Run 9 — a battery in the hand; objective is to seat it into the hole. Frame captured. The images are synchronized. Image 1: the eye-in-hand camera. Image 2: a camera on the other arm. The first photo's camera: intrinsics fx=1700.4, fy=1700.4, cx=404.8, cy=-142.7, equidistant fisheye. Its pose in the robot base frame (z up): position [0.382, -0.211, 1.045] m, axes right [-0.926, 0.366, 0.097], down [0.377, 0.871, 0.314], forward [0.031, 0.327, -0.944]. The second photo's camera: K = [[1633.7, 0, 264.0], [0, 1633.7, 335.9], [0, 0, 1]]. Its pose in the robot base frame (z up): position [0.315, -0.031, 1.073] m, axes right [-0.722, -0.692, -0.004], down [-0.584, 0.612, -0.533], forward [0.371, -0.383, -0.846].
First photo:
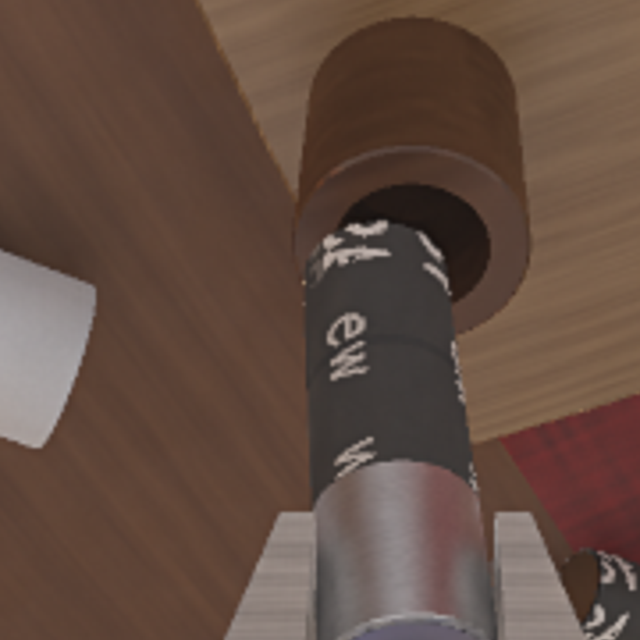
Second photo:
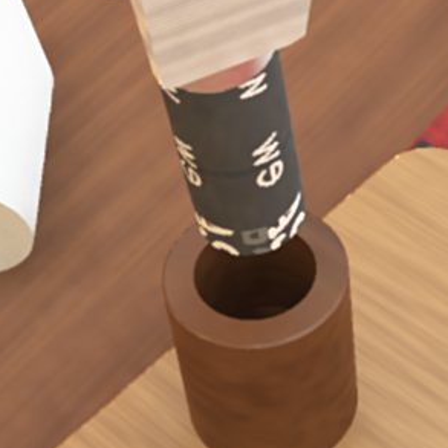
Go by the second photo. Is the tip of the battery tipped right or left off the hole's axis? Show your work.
Tip at x=250, y=211
20 mm back along its center line: x=229, y=115
If it were straight, that would be at x=235, y=102
The difference has a component of 8.0 px left
At about 8.31 px/mm, that's 8.0 / 8.31 = 1.0 mm
Its back end leans asin(1.0 / 20) = 3° that way, so its tip points right
Answer: Right

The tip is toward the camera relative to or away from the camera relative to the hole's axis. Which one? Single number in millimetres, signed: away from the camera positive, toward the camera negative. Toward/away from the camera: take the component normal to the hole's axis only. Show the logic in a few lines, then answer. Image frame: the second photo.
The second photo: tip at x=250, y=211, hole at x=254, y=271
The first photo: tip at x=374, y=276, hole at x=411, y=250
Let g be the gap along the axis, d the offset away from the second photo's camera, and s the offset to the right in the second photo
s ≈ 0.6 mm
In the second photo it looks 7.8 mm out along the axis: 0.63 g + 0.77 d = 7.8
In the first photo it looks -3.7 mm across the axis (right is positive): -0.95 d + 0.31 s = -3.7
Solving: g = 7.4 mm, d = 4.1 mm
Answer: 4.1

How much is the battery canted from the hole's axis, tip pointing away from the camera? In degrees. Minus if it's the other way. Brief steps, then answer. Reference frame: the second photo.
If it were straight, the battery would be seen about 41° from end-on
It's seen about 36° from end-on
Its back end leans 41 - 36 = 5° toward the camera, so its tip points away from the camera
Answer: 5
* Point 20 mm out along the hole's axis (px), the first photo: x=410, y=367
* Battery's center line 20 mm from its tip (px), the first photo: x=386, y=413
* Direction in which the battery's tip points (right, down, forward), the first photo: [-0.07, -0.42, 0.90]
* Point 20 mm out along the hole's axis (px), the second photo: x=240, y=168
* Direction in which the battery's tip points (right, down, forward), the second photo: [0.12, 0.51, 0.85]
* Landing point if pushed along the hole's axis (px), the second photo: x=256, y=247
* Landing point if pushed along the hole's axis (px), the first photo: x=376, y=235

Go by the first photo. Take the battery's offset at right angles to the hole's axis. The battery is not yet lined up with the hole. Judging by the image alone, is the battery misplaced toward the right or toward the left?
Toward the left

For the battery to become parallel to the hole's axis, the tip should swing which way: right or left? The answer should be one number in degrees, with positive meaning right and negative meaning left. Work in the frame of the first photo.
5
